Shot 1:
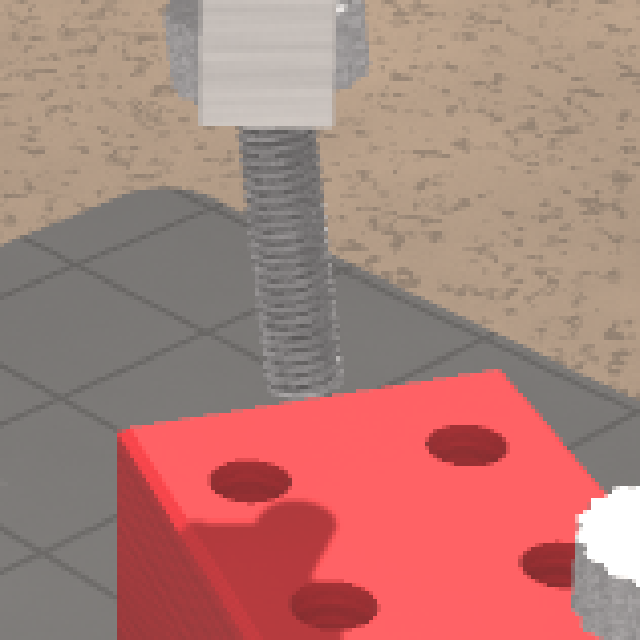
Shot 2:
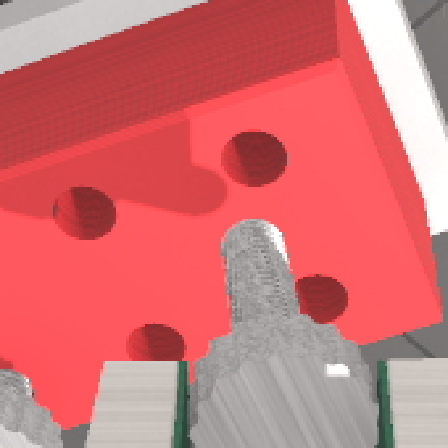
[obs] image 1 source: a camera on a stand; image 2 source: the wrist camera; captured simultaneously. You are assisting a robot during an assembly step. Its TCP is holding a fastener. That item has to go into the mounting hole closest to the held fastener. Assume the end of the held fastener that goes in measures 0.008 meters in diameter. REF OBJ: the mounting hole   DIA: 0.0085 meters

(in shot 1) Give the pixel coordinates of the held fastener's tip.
[305, 384]
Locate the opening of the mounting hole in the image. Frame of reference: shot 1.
[249, 481]
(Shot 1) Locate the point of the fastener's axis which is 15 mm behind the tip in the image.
[289, 244]
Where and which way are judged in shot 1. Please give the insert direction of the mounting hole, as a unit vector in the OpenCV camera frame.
[0.01, 0.91, 0.41]
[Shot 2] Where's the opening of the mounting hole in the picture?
[254, 159]
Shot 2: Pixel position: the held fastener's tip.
[252, 245]
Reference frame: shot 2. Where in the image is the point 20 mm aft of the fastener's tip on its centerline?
[267, 330]
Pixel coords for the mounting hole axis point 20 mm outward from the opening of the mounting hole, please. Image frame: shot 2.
[252, 249]
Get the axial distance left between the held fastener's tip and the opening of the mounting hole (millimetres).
11.5
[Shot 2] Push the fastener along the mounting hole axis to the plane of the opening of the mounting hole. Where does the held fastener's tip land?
[253, 194]
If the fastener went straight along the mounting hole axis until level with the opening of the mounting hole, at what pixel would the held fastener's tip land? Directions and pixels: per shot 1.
[302, 483]
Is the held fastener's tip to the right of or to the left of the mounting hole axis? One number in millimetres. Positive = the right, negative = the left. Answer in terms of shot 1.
+5.3
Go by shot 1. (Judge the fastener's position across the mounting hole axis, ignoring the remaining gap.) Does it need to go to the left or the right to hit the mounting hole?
left
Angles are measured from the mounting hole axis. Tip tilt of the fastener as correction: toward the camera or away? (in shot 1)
As correction, the tip should be tilted 6° away from the camera.
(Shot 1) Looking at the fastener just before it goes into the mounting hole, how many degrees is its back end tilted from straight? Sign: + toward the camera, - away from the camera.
-6°
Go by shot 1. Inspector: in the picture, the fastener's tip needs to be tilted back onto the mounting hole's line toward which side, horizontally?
Left
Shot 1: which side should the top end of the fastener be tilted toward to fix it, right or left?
right
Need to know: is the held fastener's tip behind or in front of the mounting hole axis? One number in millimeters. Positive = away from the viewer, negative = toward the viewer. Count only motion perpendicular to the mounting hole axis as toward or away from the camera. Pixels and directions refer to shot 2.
+5.3
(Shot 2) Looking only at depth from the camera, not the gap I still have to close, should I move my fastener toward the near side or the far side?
Toward the near side.
